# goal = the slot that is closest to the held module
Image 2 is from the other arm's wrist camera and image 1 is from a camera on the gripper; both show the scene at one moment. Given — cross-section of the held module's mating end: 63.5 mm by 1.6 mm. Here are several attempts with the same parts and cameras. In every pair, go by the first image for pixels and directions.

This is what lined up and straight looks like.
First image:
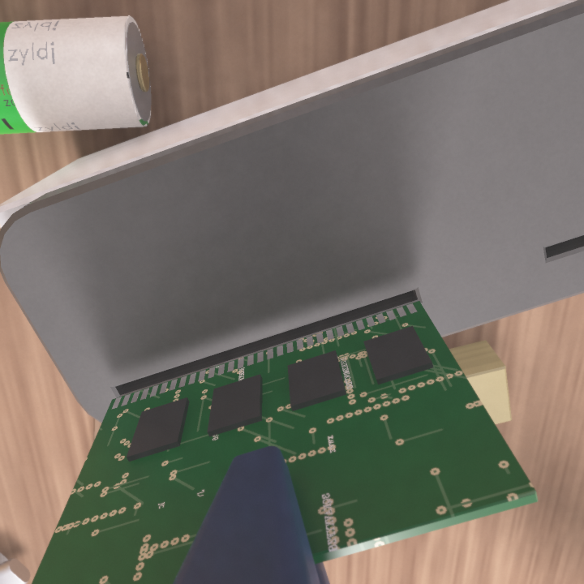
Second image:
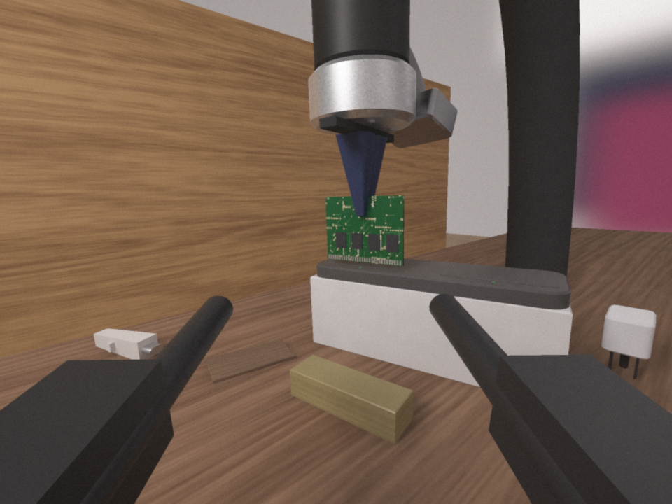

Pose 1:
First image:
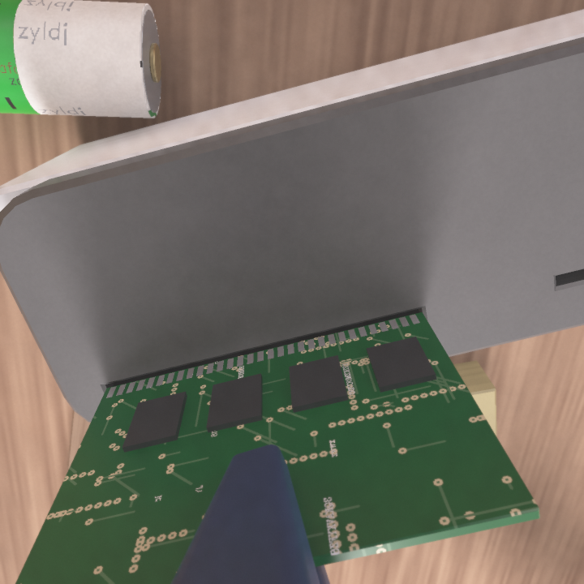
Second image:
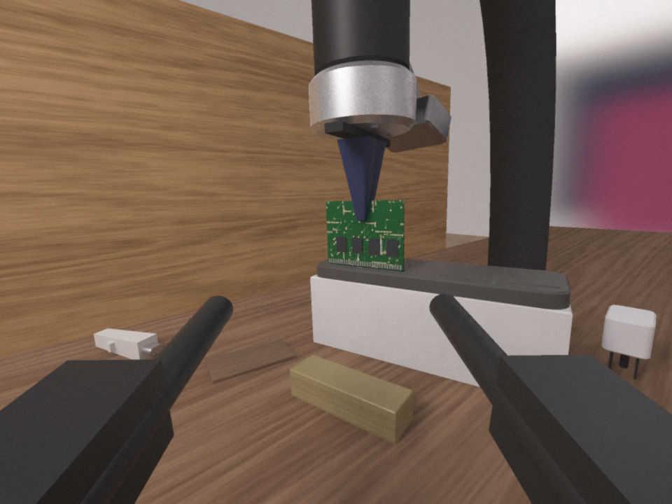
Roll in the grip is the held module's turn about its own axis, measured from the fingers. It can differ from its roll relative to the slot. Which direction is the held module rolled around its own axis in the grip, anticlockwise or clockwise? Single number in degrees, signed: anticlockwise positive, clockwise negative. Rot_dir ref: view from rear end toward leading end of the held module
-5
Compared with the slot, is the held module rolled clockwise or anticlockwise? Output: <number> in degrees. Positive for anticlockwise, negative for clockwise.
0
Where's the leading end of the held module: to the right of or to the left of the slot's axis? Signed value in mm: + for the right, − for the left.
0
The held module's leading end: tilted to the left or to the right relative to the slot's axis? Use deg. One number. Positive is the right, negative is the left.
0
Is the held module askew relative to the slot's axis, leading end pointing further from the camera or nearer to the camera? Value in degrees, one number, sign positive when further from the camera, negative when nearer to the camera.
0
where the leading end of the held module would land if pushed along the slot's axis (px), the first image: (262, 353)
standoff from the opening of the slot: 0 mm
